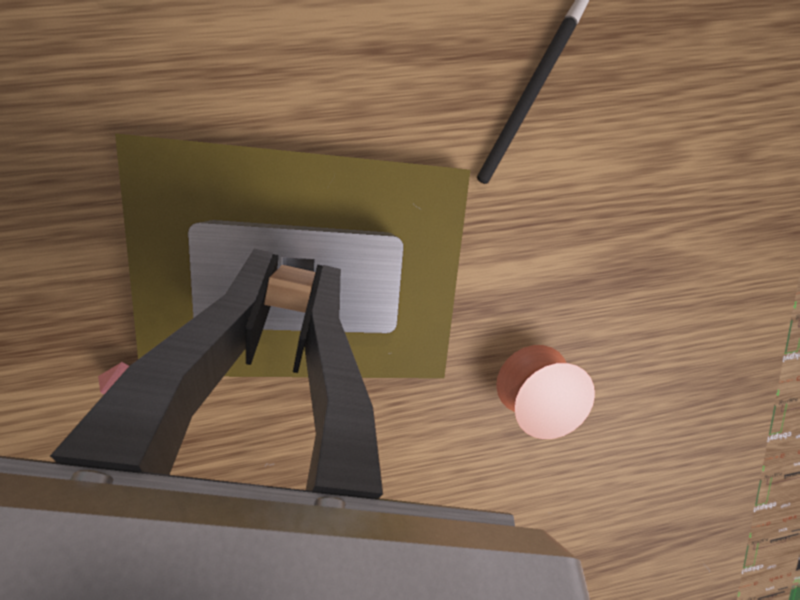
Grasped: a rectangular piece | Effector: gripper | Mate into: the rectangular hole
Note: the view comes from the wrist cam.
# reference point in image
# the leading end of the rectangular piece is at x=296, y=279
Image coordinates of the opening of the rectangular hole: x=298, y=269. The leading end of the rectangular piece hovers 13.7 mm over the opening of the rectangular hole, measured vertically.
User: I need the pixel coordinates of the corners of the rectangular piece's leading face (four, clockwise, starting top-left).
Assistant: x=282, y=264, x=315, y=272, x=310, y=293, x=277, y=286
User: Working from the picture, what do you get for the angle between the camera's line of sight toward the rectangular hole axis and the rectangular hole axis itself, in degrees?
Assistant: 13
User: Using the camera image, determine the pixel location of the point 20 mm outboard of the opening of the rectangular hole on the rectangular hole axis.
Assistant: x=291, y=281
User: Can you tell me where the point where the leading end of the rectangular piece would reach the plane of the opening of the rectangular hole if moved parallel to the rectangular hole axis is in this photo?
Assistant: x=300, y=271
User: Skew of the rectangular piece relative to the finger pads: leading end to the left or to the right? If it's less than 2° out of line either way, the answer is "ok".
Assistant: ok
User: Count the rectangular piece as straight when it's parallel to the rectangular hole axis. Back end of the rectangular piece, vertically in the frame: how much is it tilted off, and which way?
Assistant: 3°, up
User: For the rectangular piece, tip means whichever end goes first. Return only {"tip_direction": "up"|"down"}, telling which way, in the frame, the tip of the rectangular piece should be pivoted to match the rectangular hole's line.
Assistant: {"tip_direction": "up"}
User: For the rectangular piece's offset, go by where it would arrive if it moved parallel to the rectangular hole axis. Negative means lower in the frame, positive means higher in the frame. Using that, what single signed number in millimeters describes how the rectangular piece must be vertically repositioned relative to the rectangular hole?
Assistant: +0.9 mm
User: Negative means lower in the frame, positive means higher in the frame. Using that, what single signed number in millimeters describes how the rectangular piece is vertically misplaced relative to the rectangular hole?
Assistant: -0.9 mm
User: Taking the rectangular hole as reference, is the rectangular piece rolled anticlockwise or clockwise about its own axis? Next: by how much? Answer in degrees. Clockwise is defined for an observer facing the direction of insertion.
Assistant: 10° clockwise
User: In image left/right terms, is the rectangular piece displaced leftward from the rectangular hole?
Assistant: No
